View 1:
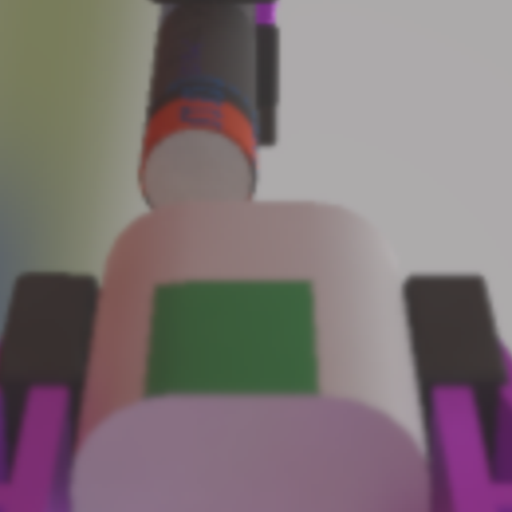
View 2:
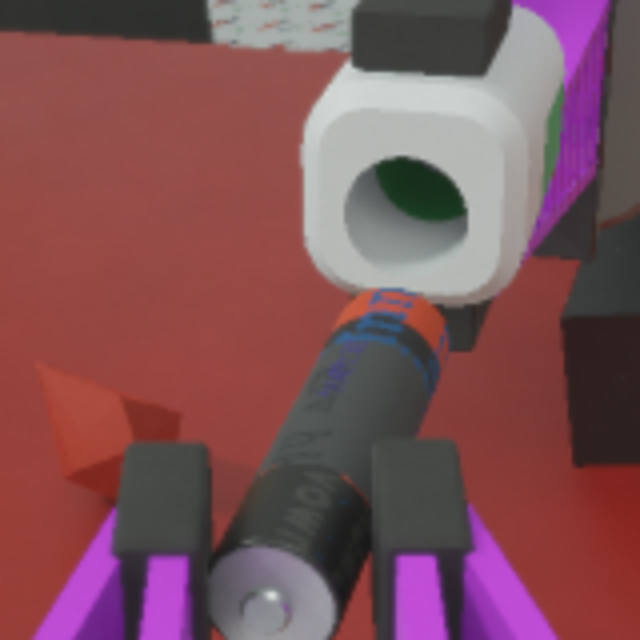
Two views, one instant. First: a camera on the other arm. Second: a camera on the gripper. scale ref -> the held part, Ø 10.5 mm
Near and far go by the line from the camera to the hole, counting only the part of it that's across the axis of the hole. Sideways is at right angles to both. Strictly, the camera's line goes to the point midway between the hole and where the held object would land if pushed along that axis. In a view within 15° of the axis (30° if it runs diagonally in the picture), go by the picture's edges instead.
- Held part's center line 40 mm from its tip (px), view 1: (207, 22)
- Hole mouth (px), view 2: (405, 217)

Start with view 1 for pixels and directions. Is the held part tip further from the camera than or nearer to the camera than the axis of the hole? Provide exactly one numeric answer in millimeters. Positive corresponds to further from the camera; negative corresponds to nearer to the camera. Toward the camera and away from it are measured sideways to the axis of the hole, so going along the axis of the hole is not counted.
-2.9
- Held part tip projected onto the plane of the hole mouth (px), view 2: (434, 251)
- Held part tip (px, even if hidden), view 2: (393, 339)
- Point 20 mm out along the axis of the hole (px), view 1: (234, 213)
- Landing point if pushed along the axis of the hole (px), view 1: (190, 289)
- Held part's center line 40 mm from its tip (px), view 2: (283, 574)
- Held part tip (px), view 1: (197, 179)
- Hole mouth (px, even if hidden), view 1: (232, 323)

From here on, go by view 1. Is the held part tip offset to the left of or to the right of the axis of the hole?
Left
